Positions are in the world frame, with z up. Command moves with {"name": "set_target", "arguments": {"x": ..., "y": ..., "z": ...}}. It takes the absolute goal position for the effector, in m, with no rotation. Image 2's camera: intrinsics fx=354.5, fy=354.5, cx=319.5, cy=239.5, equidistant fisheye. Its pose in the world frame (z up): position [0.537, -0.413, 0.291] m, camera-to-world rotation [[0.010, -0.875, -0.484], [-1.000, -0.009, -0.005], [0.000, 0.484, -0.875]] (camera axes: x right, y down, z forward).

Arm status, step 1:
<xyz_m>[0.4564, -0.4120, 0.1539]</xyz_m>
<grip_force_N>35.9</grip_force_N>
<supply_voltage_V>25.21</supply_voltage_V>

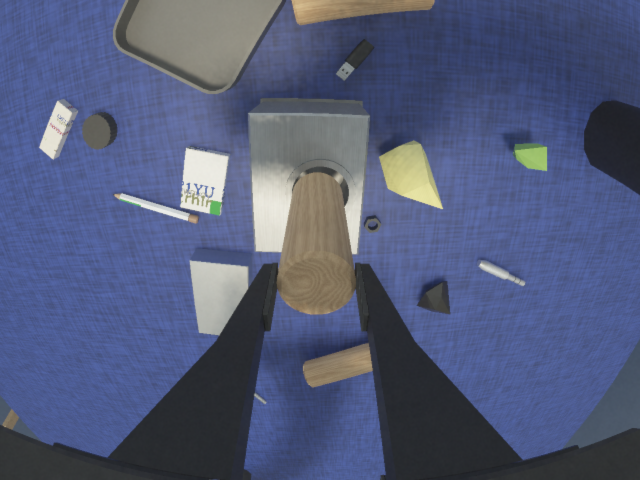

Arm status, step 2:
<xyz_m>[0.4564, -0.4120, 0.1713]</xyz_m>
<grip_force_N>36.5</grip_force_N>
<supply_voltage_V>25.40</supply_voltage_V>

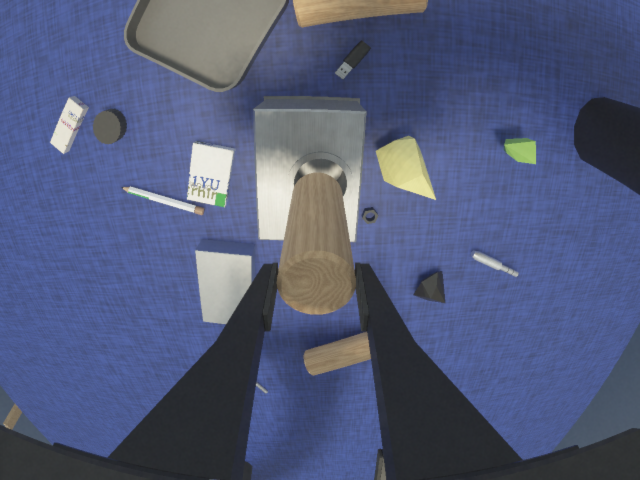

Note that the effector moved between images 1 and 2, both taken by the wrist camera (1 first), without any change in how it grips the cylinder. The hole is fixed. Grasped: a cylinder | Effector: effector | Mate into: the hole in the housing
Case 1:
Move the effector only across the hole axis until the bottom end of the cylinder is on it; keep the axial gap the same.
{"name": "set_target", "arguments": {"x": 0.4566, "y": -0.4139, "z": 0.1713}}
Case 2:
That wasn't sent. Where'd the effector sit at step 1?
[0.4564, -0.4120, 0.1539]
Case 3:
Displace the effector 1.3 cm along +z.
{"name": "set_target", "arguments": {"x": 0.4564, "y": -0.4120, "z": 0.1843}}
